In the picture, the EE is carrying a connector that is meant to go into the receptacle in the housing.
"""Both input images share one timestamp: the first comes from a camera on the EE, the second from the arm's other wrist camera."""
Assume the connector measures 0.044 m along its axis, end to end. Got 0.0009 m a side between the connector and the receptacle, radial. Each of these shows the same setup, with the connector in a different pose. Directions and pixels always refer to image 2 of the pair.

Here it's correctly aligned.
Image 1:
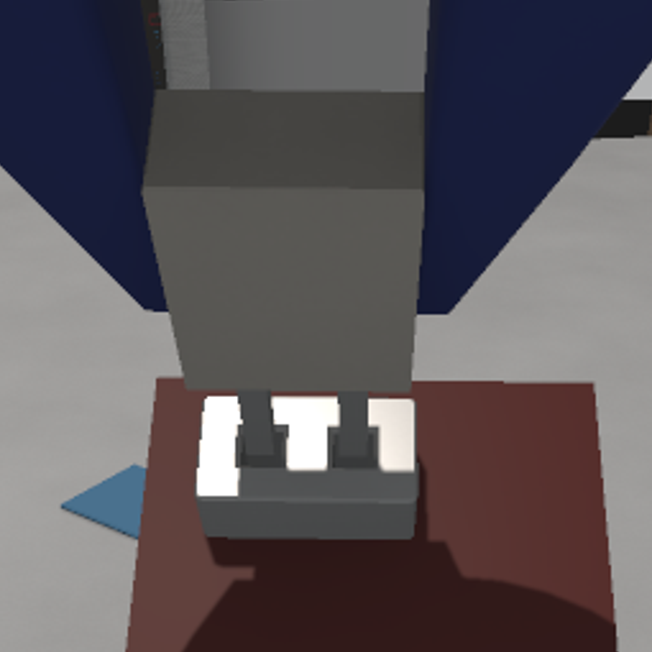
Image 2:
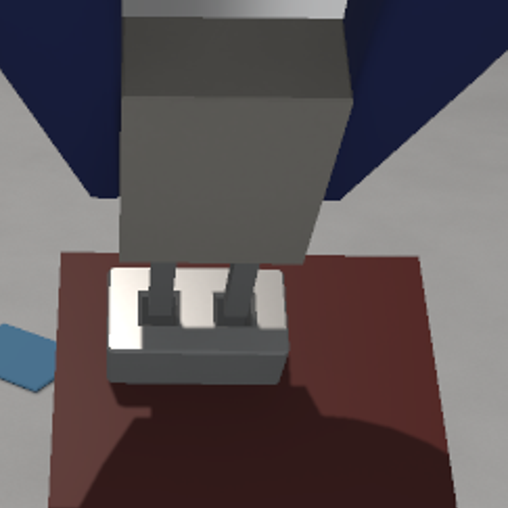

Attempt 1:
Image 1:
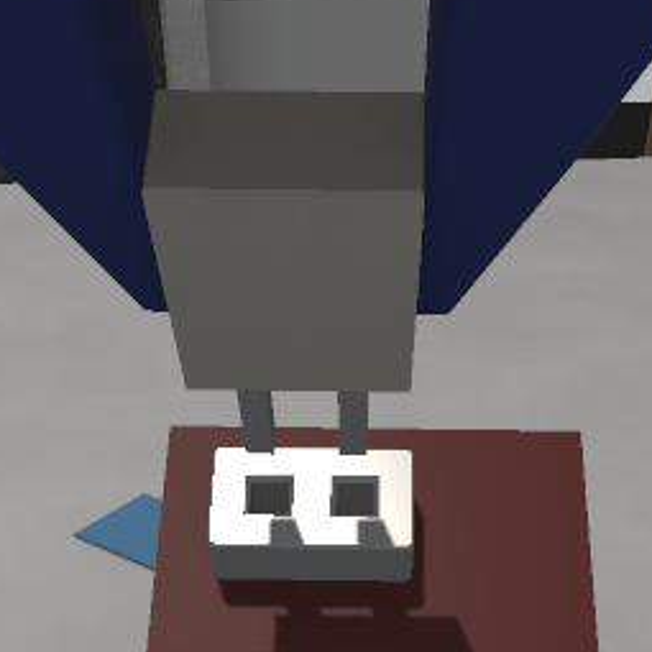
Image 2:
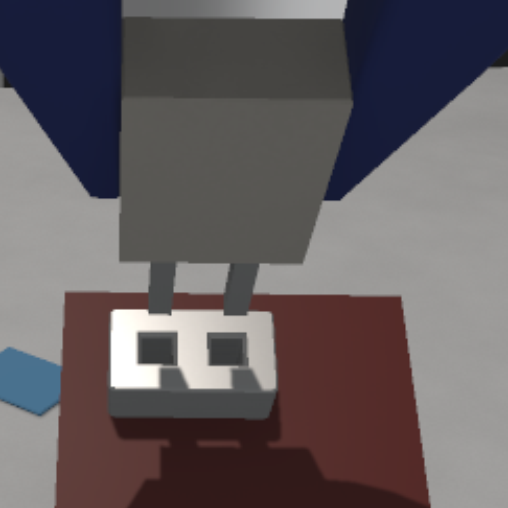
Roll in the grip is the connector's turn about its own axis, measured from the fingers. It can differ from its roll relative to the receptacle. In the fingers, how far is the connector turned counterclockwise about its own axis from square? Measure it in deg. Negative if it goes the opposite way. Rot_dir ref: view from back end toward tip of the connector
0
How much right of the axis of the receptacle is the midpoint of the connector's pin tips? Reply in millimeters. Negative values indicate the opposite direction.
0
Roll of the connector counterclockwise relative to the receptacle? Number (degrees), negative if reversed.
0
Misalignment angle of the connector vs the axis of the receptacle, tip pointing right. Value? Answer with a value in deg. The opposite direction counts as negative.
0

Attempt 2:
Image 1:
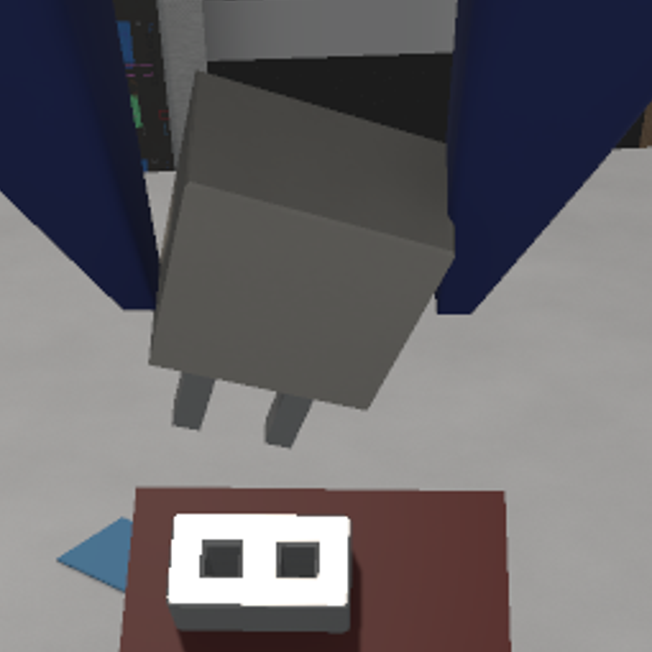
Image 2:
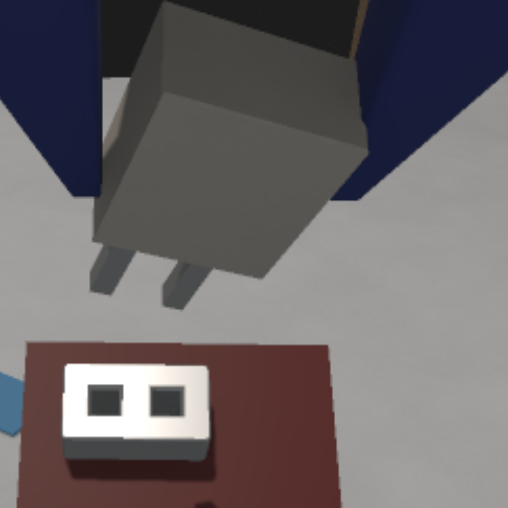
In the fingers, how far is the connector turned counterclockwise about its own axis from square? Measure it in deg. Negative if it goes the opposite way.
0
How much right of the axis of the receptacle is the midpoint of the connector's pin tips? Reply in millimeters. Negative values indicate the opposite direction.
-1
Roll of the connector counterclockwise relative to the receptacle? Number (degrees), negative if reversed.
0
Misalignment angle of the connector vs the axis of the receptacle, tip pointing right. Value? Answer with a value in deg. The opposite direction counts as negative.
-18

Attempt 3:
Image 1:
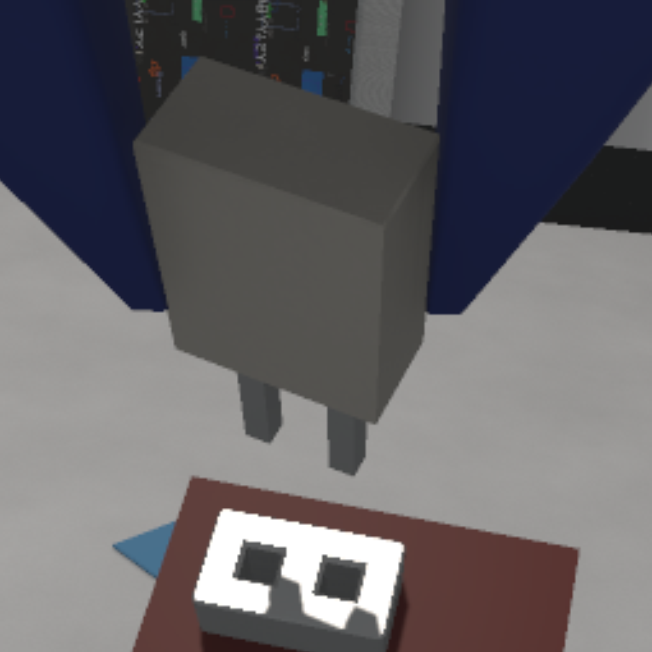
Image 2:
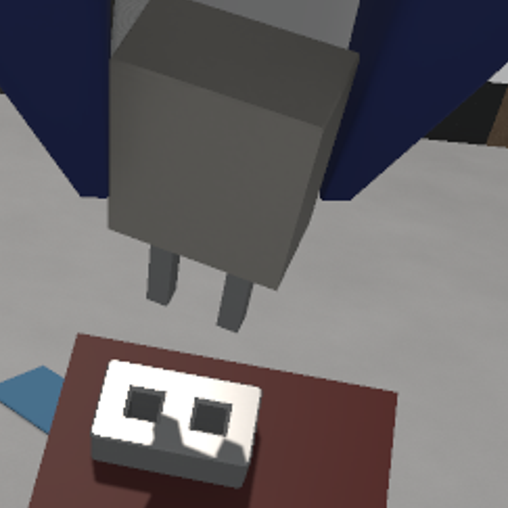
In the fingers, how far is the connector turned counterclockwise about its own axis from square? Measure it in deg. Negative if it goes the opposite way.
-24
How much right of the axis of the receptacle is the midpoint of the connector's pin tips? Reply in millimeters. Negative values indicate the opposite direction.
0
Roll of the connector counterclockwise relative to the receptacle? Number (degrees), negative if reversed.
-13
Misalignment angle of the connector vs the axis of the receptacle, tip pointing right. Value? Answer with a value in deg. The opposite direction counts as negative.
0

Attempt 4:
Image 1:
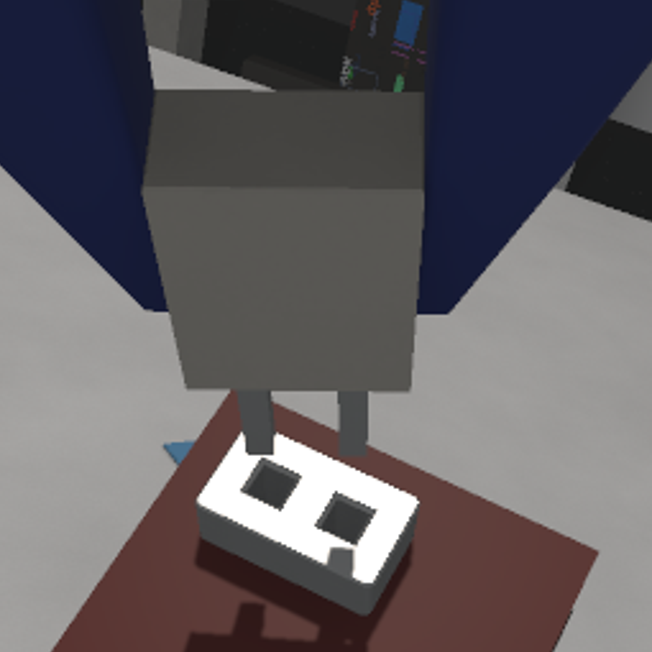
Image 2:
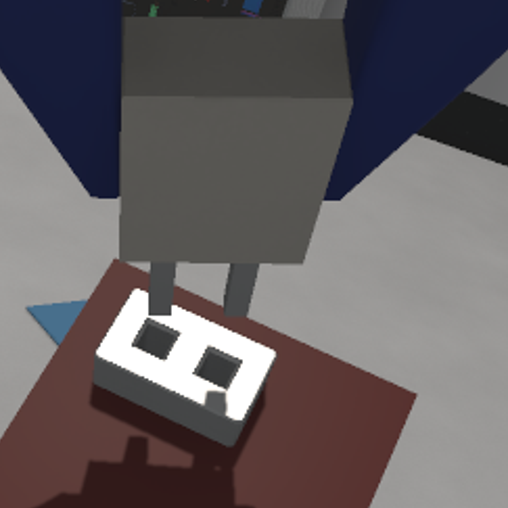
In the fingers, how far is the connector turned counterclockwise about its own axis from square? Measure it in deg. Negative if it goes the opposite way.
0
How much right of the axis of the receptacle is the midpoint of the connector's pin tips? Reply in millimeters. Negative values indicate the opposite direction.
0
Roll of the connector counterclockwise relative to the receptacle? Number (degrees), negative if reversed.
26
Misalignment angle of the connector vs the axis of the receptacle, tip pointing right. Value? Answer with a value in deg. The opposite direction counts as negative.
4

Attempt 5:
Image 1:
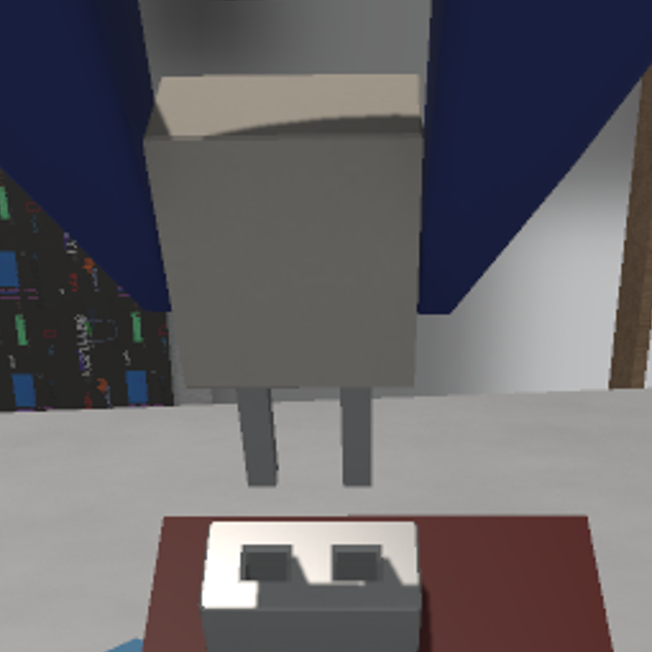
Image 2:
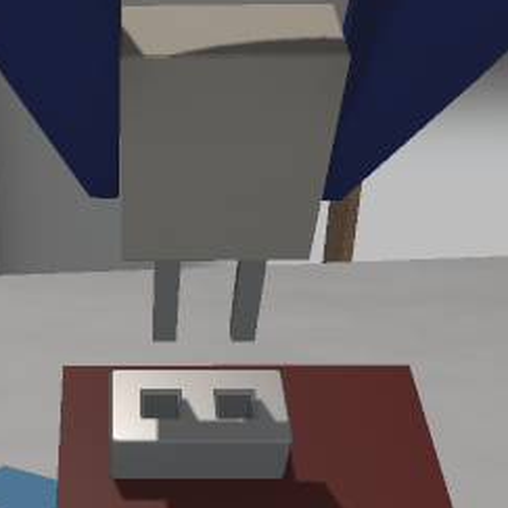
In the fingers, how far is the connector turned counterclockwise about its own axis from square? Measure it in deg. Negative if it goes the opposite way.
0
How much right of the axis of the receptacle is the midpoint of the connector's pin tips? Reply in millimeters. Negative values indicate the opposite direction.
-1
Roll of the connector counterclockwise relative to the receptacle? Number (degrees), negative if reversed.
-1
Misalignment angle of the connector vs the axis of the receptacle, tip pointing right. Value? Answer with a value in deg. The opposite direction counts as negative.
1
